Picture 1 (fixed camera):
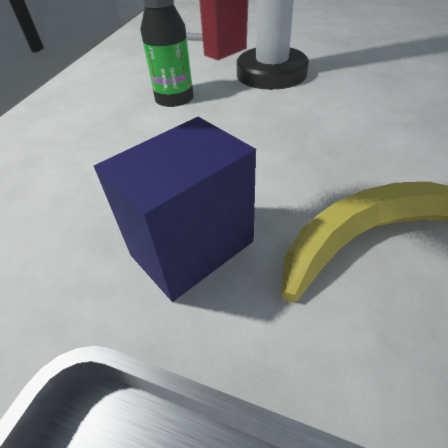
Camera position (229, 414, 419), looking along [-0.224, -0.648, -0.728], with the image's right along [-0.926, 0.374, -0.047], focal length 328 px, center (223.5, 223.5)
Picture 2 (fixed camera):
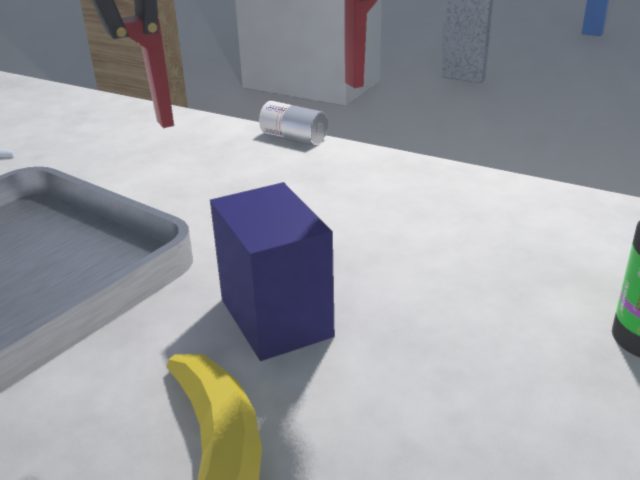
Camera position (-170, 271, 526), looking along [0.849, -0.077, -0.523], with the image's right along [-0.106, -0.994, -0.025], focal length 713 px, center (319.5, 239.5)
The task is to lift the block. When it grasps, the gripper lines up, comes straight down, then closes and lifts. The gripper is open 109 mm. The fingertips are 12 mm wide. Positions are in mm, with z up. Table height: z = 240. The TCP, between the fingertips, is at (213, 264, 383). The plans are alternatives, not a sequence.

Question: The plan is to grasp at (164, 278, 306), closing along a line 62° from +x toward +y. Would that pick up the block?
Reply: No

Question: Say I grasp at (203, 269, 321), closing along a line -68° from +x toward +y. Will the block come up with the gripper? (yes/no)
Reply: no

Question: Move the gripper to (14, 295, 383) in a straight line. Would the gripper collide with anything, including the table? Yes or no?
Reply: No

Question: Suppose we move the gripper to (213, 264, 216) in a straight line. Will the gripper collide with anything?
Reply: Yes.

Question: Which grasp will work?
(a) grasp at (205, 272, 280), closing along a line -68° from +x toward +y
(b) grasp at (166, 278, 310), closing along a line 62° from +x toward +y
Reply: (a)

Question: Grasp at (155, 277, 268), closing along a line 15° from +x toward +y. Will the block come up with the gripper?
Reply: No
